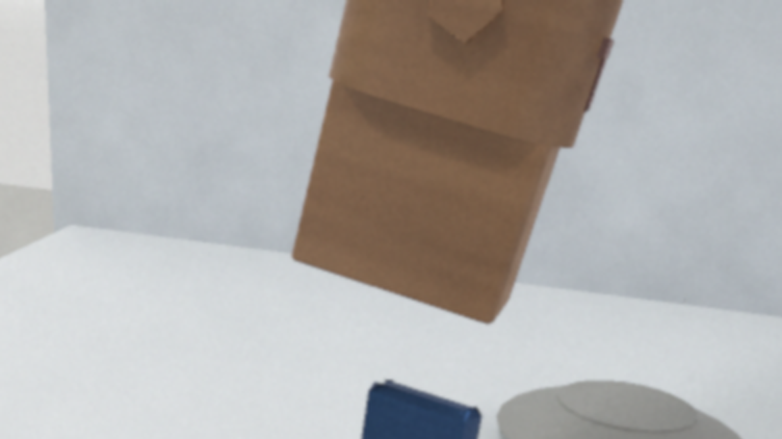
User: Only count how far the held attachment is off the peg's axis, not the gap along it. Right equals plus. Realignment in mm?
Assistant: 5.6 mm
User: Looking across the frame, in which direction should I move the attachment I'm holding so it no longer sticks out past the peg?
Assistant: To the right.
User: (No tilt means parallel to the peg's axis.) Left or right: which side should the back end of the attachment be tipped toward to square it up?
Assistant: Left
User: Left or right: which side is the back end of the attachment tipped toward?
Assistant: Right
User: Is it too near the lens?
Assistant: No
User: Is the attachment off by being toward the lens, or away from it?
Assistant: Away from the lens, 2.0 mm.
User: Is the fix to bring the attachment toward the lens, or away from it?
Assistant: Toward the lens, 2.0 mm.
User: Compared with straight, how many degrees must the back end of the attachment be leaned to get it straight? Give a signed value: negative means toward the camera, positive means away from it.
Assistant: +3°
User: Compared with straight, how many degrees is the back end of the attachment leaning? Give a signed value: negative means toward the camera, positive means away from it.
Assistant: -3°
